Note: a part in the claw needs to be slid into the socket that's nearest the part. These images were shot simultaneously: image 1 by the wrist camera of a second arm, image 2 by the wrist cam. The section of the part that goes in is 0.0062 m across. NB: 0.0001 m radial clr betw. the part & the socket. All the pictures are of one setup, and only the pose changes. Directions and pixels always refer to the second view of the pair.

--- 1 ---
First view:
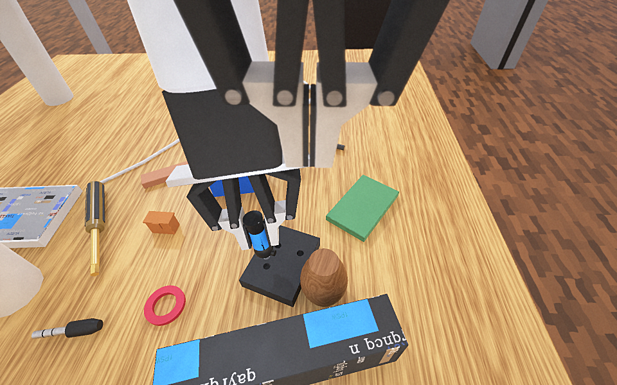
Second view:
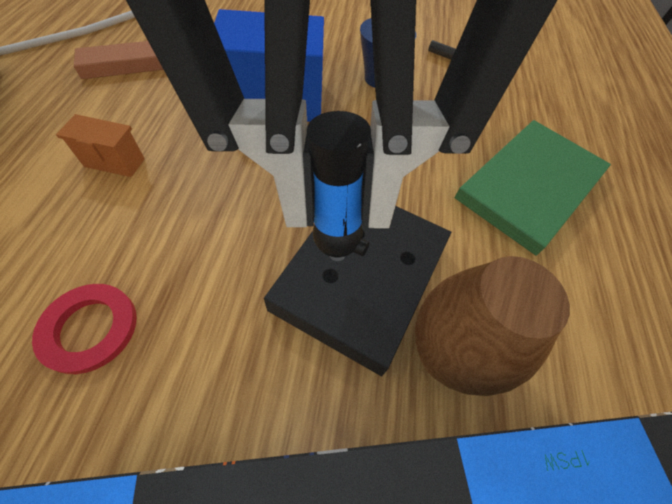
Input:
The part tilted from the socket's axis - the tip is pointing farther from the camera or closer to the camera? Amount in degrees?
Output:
4 degrees closer

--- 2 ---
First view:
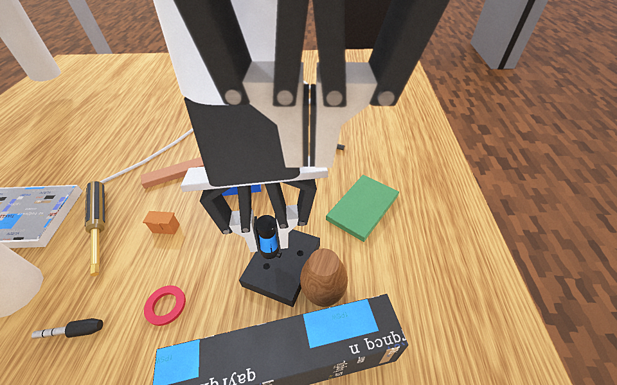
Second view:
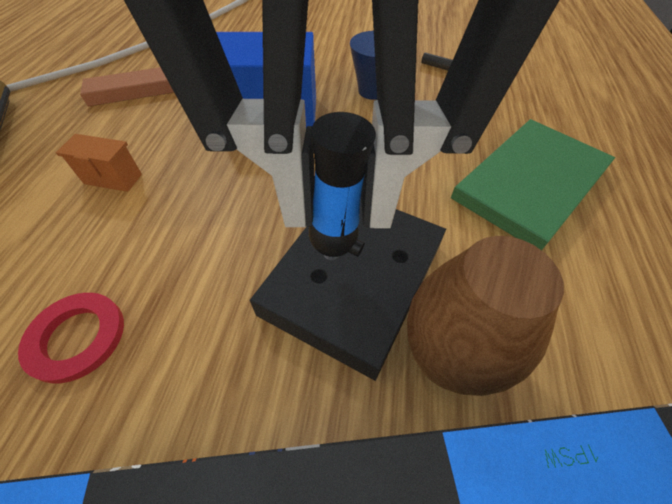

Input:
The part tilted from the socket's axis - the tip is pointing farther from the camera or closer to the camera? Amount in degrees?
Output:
1 degree farther
